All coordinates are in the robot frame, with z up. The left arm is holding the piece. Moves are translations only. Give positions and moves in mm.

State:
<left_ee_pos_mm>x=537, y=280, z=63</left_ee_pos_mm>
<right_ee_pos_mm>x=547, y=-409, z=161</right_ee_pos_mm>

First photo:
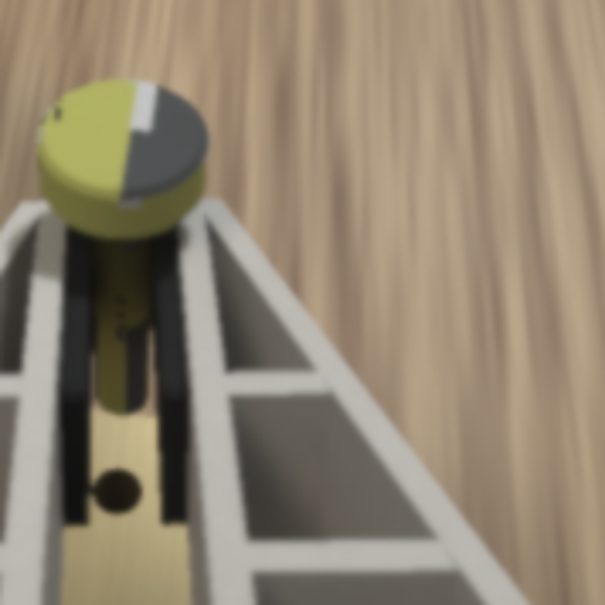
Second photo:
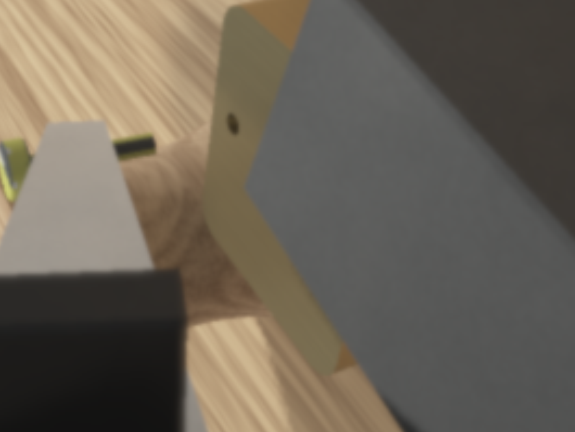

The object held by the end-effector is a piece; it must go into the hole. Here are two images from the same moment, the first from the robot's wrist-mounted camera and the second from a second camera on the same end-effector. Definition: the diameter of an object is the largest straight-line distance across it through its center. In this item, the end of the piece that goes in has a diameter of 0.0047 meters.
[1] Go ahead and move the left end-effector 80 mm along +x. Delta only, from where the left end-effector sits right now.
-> x=80, y=0, z=0

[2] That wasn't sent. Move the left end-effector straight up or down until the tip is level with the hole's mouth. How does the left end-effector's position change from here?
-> x=0, y=0, z=-19
